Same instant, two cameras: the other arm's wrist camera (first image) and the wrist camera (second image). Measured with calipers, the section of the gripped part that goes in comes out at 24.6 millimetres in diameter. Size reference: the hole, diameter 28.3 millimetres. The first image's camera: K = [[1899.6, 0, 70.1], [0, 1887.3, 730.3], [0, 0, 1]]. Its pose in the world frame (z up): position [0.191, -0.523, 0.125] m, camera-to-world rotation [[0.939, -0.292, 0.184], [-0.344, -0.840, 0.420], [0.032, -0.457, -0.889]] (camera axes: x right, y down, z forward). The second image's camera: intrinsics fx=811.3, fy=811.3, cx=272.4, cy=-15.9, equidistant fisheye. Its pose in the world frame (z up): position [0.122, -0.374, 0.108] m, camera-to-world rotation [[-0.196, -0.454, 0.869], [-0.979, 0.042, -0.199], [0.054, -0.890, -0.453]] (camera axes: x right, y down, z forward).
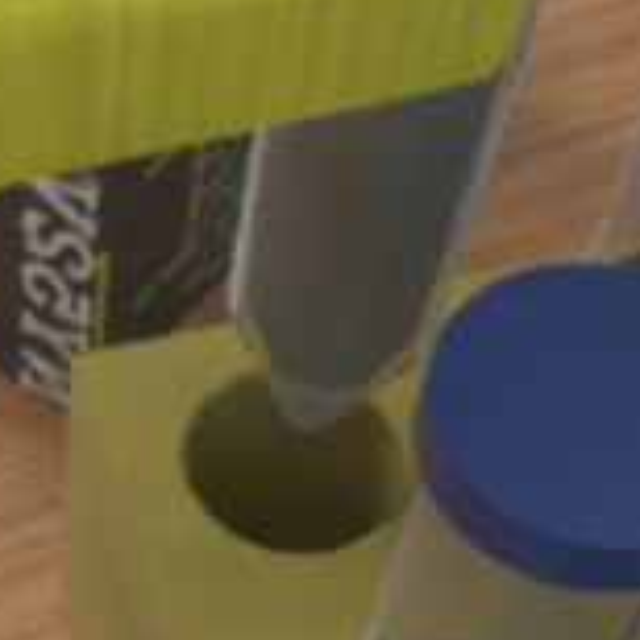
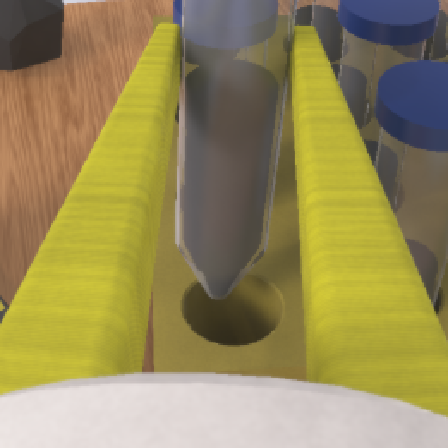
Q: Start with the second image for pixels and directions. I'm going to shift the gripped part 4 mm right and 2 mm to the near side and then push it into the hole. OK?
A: No. Swing the gripped part's back end 2° left, pivoting on its leading end. Then make that move, and guide it straight in.
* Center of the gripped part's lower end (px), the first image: (308, 410)
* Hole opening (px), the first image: (296, 458)
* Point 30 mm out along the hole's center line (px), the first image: (332, 304)
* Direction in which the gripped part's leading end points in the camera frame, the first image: [-0.03, 0.42, 0.91]
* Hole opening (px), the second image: (233, 305)
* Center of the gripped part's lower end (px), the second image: (217, 291)
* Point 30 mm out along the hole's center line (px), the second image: (235, 232)
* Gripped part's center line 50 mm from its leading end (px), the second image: (227, 159)
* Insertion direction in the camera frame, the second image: [-0.05, 0.89, 0.45]
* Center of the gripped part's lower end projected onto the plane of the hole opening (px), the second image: (217, 299)
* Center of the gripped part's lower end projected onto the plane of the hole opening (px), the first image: (303, 428)
